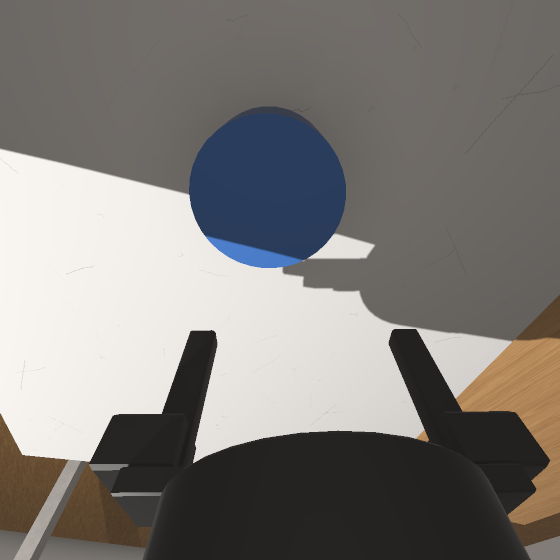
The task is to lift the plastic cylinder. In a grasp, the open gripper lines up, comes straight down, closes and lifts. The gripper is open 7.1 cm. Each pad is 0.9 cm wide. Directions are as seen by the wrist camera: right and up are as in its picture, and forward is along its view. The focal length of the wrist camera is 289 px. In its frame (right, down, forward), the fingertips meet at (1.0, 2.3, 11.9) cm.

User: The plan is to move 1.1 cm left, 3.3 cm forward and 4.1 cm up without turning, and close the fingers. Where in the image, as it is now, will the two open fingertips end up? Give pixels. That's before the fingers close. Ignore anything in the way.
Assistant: (210, 245) and (344, 244)

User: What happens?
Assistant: It slips out as the fingers close.
